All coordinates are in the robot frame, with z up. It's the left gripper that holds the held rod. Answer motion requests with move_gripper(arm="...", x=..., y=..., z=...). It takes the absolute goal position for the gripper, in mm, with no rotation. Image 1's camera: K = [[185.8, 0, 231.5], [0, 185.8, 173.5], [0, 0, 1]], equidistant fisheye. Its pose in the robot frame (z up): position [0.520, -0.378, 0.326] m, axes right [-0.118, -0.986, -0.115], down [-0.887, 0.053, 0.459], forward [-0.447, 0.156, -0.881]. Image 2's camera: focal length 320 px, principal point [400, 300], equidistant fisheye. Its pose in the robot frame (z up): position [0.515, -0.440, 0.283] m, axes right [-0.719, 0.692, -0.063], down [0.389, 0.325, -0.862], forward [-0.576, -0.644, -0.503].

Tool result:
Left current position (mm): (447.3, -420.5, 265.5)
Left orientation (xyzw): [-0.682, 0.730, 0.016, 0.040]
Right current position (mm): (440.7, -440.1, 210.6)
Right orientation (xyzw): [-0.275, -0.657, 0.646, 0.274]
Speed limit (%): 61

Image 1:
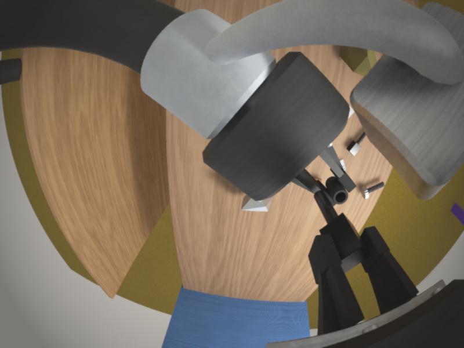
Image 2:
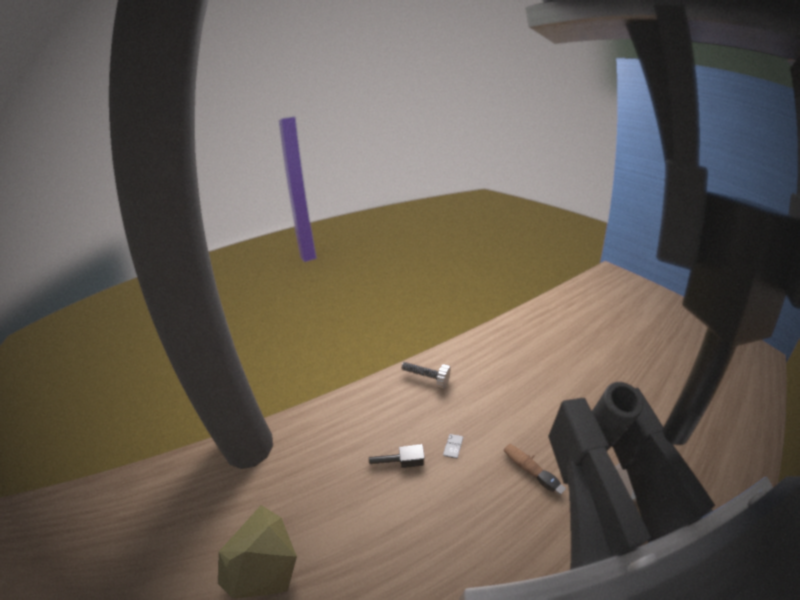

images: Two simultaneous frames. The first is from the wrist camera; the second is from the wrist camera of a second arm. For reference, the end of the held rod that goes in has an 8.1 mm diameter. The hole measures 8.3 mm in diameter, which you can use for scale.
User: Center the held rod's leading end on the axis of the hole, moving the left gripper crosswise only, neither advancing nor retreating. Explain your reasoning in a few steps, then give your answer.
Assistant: Now at (447.3, -420.5, 265.5)
Move by (-3.0, -16.9, 2.0)
x: 447.3 - 3.0 = 444.3
y: -420.5 - 16.9 = -437.4
z: 265.5 + 2.0 = 267.5
Answer: move_gripper(arm="left", x=444.3, y=-437.4, z=267.5)
